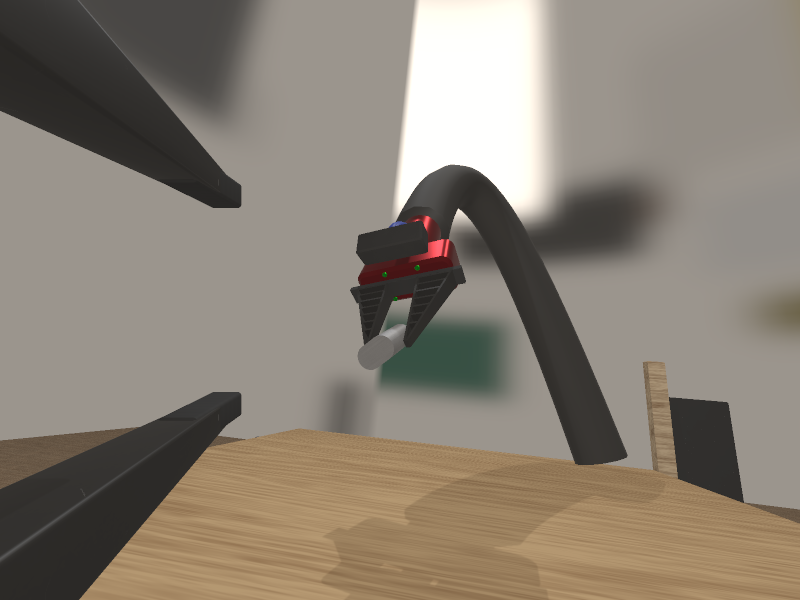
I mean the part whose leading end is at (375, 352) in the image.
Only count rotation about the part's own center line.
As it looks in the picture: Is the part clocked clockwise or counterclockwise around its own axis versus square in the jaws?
counterclockwise

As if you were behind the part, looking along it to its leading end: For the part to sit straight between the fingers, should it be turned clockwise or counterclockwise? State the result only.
counterclockwise

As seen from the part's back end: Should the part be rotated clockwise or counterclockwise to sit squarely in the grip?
counterclockwise

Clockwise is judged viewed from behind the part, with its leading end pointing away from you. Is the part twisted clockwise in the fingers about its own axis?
yes
